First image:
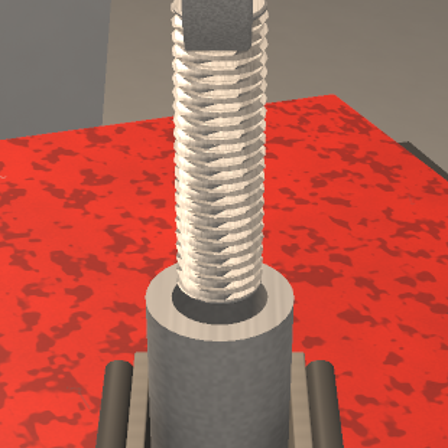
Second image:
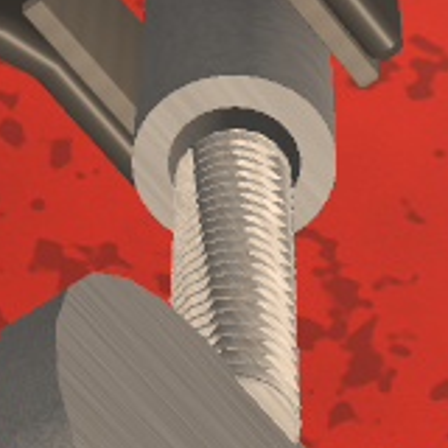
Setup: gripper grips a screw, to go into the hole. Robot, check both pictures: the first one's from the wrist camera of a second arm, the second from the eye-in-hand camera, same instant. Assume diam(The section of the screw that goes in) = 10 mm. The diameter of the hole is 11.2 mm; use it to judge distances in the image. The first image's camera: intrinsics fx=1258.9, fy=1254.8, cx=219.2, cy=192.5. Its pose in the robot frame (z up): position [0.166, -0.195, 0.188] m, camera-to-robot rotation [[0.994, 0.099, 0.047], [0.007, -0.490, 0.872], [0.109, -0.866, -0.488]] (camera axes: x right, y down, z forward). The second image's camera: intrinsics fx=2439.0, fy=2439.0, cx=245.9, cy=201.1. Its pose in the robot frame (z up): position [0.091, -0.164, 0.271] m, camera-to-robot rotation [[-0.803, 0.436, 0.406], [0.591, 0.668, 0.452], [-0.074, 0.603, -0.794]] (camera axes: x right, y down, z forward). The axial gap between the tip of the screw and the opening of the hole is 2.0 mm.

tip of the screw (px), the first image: [219, 281]
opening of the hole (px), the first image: [219, 296]
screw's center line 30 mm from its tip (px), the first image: [219, 42]
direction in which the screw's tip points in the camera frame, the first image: [0.00, 0.86, 0.51]
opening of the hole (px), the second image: [234, 164]
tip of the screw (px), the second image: [234, 177]
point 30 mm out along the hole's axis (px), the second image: [232, 377]
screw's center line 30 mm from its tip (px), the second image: [232, 394]
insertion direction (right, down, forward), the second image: [0.00, -0.54, 0.84]
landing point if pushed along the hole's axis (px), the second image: [234, 164]
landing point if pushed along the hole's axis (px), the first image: [219, 296]

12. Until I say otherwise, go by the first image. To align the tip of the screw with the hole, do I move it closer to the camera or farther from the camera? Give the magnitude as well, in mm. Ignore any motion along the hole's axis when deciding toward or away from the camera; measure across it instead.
0 mm
